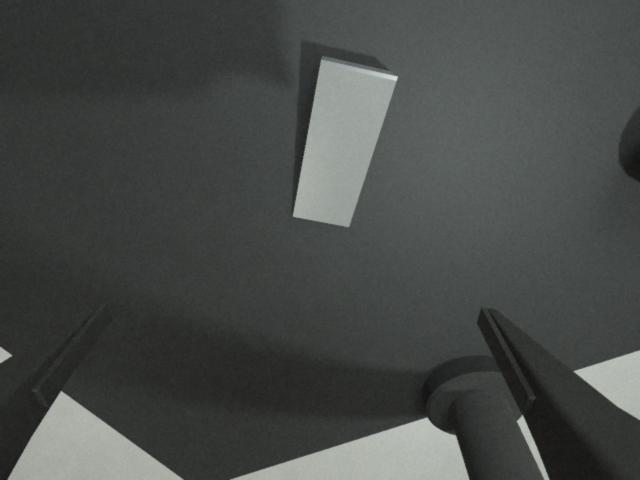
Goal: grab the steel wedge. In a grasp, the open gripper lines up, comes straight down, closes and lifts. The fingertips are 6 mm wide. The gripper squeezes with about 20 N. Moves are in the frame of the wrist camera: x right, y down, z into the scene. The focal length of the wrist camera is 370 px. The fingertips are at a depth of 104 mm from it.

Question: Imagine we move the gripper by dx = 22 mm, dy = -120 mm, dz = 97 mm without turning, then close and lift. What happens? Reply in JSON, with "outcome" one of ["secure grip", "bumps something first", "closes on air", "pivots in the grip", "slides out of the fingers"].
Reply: {"outcome": "slides out of the fingers"}

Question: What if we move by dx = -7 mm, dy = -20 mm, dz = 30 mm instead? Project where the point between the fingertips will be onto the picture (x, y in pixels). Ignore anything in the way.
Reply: (277, 241)

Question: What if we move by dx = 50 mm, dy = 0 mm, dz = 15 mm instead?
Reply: (450, 303)

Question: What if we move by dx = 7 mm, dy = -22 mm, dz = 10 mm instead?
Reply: (316, 236)

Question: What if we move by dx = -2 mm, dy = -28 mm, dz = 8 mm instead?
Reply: (287, 216)

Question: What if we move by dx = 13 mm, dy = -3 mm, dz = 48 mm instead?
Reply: (331, 283)

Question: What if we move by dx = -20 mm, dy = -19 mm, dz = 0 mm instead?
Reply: (221, 245)

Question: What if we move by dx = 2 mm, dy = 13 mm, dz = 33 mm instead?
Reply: (303, 330)

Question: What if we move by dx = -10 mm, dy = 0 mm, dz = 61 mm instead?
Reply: (279, 286)
